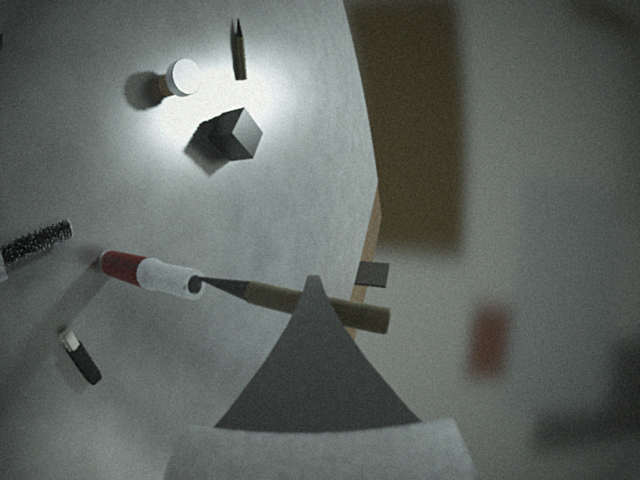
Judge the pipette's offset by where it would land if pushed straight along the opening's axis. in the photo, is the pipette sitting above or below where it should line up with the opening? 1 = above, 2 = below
1
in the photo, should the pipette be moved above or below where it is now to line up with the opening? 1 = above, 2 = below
2
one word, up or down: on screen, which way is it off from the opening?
up
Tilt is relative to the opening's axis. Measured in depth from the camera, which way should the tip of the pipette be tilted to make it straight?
Away from the camera
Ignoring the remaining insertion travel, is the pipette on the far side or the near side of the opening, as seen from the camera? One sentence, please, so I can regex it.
It is on the near side.
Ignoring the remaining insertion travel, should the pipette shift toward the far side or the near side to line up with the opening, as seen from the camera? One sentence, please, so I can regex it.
It should shift toward the far side.
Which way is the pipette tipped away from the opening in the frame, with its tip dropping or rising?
rising
